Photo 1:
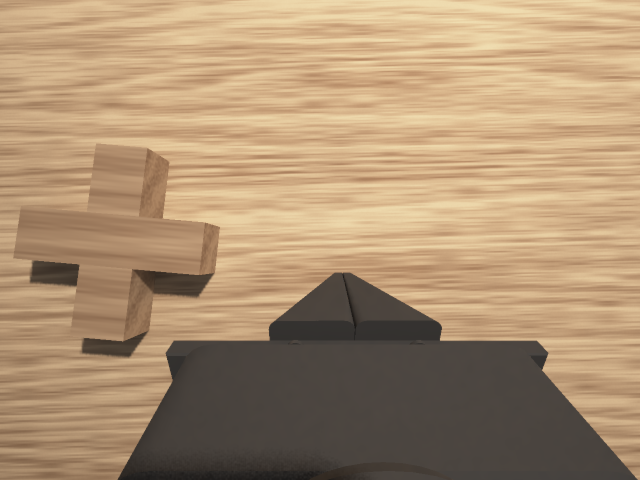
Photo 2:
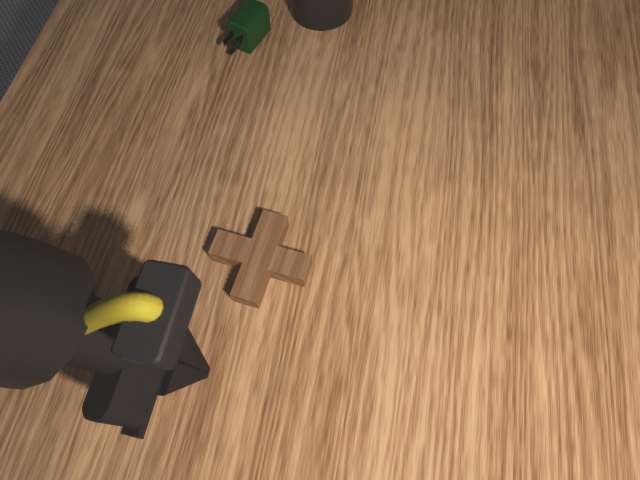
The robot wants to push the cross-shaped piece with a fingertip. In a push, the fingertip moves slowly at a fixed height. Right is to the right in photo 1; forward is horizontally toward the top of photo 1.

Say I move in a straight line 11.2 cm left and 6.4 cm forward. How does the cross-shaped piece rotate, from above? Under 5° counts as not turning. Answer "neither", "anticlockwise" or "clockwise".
anticlockwise

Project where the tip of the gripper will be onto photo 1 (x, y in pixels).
(108, 144)

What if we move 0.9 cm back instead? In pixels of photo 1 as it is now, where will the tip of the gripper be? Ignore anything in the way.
(342, 295)
